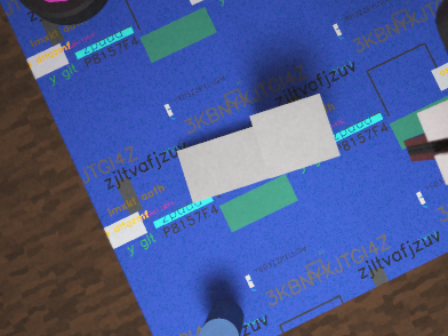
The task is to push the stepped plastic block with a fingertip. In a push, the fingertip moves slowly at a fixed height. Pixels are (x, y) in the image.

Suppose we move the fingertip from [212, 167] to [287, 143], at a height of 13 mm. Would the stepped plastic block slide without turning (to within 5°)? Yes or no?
Yes
